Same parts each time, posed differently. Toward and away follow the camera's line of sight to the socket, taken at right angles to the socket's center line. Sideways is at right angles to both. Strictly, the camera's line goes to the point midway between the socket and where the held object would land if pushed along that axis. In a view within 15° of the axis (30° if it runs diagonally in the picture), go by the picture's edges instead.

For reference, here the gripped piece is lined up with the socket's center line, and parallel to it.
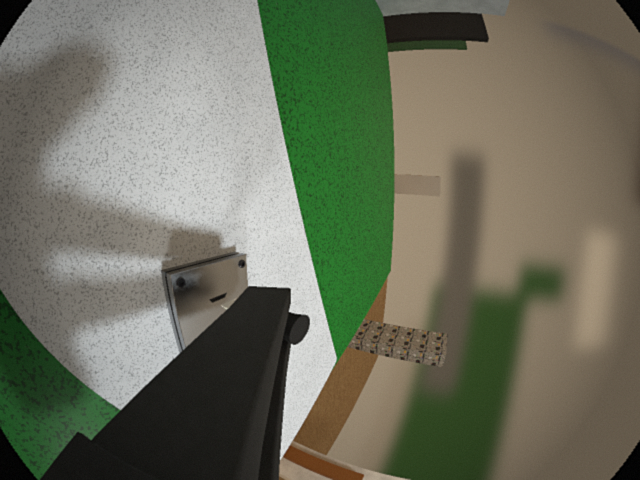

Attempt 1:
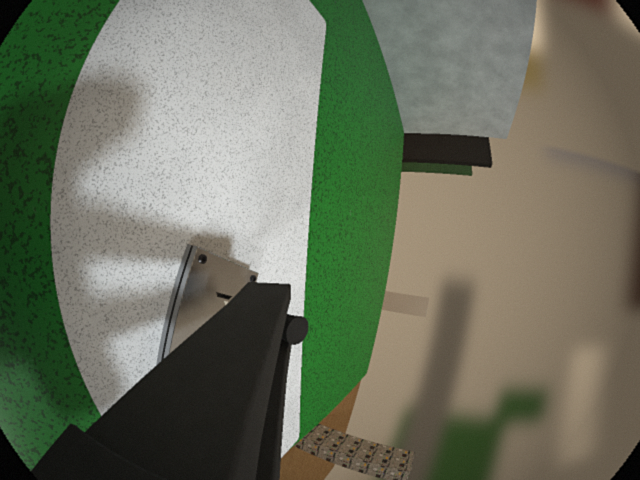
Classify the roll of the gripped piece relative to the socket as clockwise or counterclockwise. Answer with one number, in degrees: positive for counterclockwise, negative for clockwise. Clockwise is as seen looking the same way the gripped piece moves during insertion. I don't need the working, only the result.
0

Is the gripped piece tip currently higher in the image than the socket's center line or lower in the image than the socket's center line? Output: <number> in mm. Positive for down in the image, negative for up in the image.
+2.8

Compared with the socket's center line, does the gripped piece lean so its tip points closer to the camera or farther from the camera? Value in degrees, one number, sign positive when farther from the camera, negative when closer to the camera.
+4

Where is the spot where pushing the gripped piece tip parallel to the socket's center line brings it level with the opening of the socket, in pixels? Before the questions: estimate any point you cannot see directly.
(220, 299)

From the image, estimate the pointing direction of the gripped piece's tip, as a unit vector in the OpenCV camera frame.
[-0.86, -0.07, 0.51]

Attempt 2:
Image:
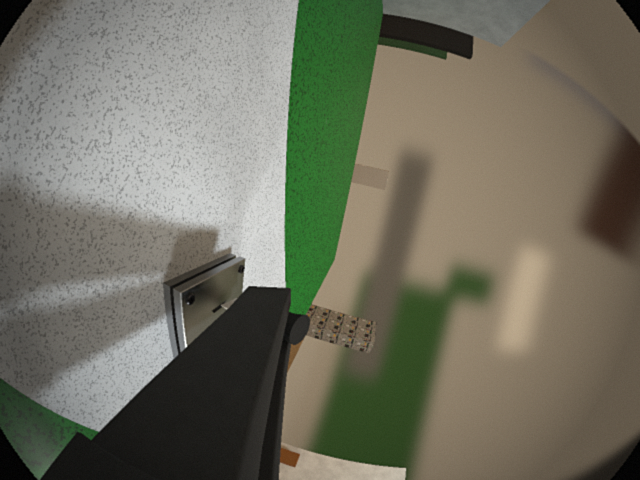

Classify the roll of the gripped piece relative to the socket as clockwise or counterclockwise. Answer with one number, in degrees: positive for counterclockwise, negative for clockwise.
0

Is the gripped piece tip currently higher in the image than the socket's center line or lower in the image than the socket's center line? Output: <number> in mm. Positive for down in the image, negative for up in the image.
-4.9

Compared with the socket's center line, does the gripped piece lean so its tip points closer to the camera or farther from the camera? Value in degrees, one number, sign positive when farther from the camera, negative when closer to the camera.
+18

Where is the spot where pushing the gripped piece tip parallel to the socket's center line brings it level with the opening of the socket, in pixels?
(225, 301)

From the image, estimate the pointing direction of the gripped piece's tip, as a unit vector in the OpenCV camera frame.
[-0.89, -0.10, 0.44]

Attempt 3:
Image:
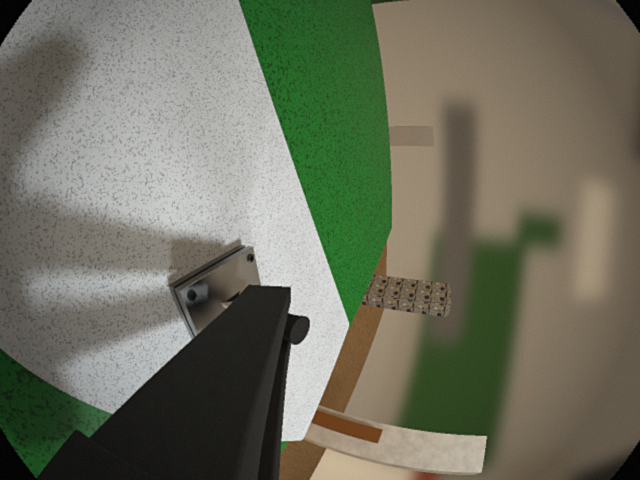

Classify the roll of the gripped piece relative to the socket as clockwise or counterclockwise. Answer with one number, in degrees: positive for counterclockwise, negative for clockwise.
-25

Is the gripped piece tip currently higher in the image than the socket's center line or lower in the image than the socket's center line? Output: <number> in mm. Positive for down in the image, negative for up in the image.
+3.3

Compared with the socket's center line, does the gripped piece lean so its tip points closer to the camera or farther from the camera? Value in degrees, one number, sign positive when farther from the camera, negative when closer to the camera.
+1

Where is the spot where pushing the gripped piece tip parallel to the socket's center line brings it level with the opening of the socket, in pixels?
(229, 303)

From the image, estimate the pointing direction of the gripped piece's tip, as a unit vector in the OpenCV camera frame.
[-0.89, -0.10, 0.44]

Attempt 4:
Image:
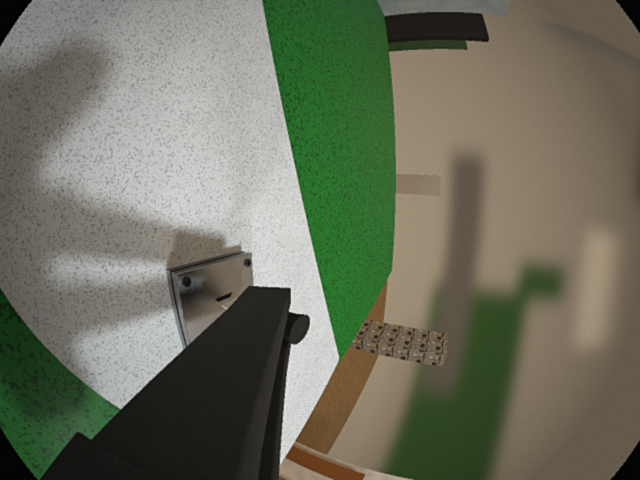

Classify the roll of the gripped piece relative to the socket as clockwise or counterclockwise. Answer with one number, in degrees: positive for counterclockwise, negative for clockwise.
0

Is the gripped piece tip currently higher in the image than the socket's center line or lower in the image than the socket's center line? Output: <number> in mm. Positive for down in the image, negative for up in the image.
+1.8

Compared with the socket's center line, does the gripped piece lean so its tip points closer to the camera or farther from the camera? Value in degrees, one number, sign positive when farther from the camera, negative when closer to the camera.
0

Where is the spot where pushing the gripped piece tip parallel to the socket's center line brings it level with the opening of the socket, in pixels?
(222, 299)

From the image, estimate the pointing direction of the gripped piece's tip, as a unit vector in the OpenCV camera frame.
[-0.89, -0.10, 0.45]

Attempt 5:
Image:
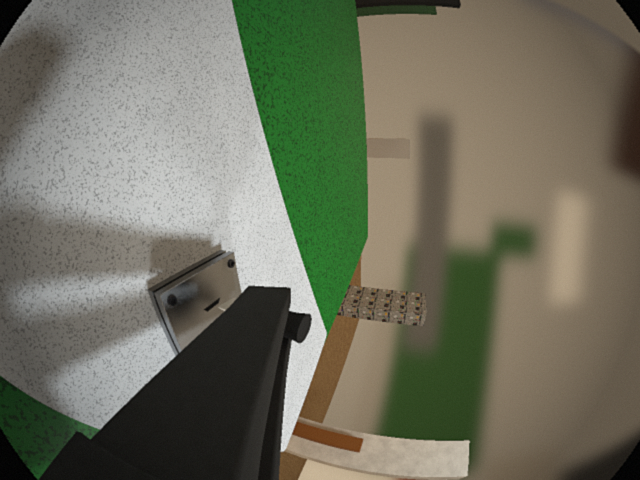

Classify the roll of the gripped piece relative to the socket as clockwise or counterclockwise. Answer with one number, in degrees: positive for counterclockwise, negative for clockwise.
-9

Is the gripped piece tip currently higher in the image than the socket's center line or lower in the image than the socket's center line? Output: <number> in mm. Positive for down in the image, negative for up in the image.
-3.2

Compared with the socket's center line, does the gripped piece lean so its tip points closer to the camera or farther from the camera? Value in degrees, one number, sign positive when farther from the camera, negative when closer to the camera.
-1

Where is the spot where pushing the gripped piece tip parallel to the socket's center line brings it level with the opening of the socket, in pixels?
(218, 301)

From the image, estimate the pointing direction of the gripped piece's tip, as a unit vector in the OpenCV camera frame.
[-0.94, -0.12, 0.31]

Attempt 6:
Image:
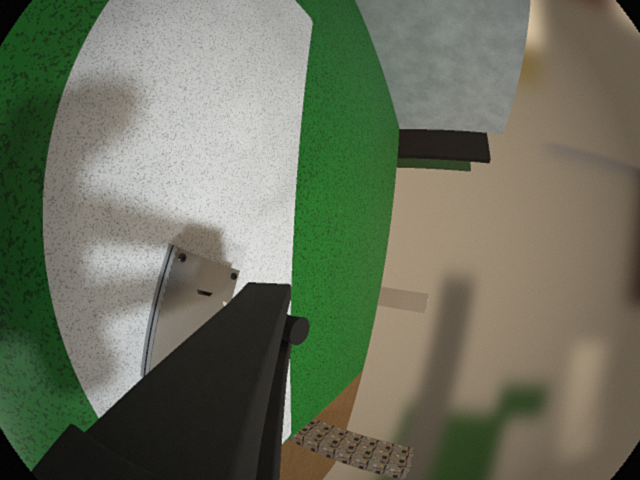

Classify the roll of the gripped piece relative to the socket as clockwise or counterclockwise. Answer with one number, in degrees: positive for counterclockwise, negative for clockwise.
0

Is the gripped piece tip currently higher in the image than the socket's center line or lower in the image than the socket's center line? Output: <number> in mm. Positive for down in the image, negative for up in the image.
0.0

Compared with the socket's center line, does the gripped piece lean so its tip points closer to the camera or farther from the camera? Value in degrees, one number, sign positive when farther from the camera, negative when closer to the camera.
0

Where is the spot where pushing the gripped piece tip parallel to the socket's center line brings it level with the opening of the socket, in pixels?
(204, 293)

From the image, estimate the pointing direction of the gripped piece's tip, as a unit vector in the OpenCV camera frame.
[-0.89, -0.10, 0.44]

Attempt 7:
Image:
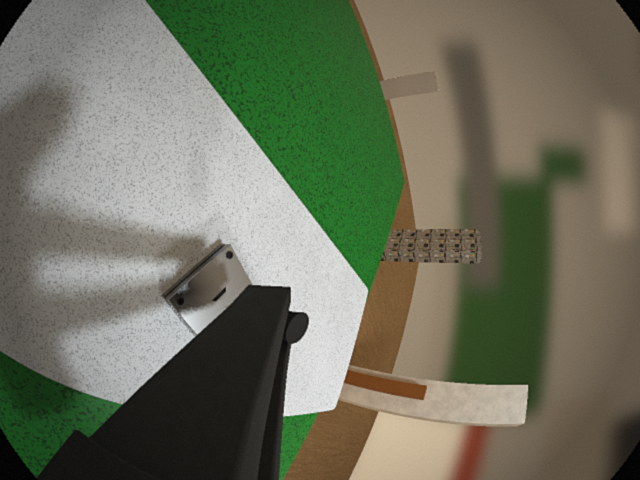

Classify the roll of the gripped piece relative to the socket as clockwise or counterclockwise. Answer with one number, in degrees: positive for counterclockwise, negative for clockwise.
-18

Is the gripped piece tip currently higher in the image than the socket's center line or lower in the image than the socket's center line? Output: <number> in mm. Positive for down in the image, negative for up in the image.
+3.5

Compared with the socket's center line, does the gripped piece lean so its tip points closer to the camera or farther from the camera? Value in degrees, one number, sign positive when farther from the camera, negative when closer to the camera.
-2

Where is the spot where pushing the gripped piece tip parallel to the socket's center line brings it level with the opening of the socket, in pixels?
(214, 298)

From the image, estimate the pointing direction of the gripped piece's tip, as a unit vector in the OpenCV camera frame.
[-0.86, -0.04, 0.51]
